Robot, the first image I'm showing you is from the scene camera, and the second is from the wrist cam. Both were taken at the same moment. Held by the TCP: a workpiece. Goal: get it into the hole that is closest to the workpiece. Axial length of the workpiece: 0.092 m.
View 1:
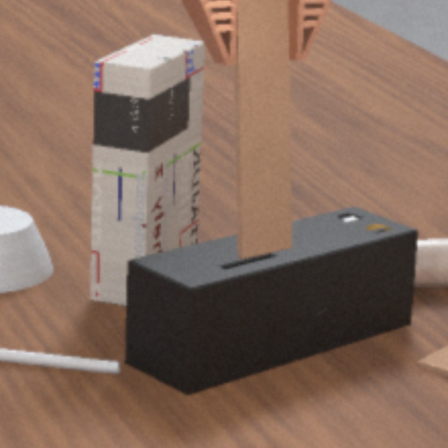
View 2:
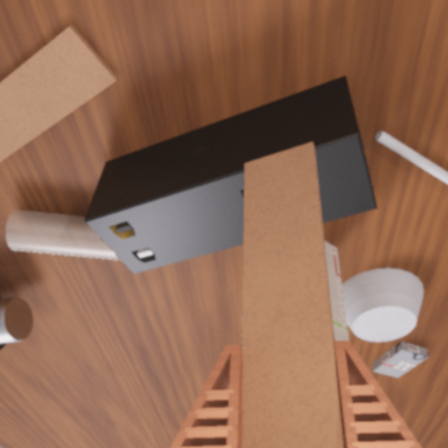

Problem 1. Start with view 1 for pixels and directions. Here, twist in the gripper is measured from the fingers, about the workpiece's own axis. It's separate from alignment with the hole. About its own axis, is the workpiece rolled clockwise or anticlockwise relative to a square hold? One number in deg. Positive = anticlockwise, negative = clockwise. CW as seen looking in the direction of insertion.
+18
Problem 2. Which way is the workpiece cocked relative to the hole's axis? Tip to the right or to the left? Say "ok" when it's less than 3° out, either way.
right
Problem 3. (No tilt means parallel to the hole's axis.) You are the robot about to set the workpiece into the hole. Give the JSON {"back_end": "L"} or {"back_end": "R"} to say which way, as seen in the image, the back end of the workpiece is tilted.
{"back_end": "L"}
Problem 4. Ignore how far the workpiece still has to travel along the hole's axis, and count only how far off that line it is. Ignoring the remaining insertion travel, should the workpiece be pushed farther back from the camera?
Yes.
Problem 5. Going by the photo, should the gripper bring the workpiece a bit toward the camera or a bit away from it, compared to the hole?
A bit away from the camera, 18.9 mm.
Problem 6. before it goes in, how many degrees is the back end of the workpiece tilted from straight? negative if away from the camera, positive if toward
-7°
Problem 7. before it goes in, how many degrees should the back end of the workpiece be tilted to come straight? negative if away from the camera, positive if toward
+7°
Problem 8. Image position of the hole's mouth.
[248, 261]
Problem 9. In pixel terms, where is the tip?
[265, 252]
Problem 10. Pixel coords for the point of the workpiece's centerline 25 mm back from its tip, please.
[264, 179]
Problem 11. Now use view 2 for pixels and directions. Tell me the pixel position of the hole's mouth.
[273, 185]
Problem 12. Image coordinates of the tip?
[279, 155]
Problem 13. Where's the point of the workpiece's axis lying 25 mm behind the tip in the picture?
[281, 217]
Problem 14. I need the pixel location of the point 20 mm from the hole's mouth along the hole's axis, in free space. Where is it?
[273, 224]
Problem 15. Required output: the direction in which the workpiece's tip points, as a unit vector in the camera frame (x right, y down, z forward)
[-0.01, -0.85, 0.53]
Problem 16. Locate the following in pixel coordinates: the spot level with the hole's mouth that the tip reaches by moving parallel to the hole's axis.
[278, 136]
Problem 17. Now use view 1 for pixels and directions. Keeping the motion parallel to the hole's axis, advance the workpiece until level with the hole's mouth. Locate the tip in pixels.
[264, 280]
